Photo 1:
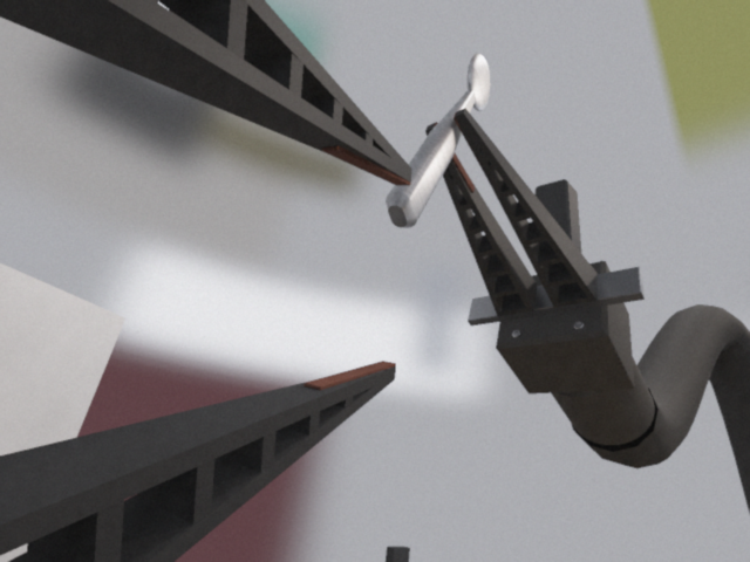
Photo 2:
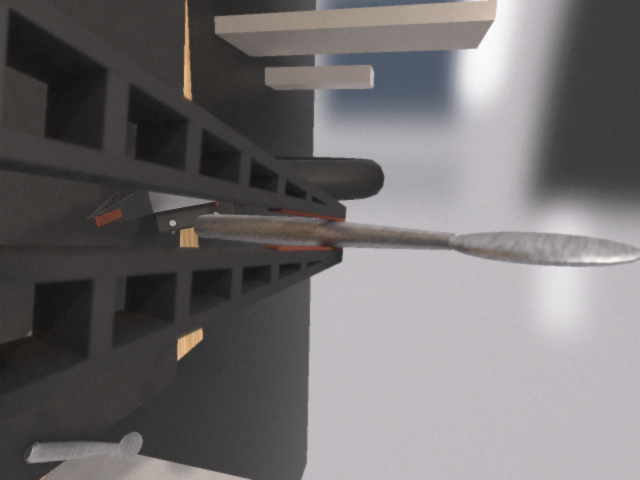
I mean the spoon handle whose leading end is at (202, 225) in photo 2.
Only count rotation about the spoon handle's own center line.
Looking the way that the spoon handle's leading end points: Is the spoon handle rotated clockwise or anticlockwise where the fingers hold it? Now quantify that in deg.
12° anticlockwise
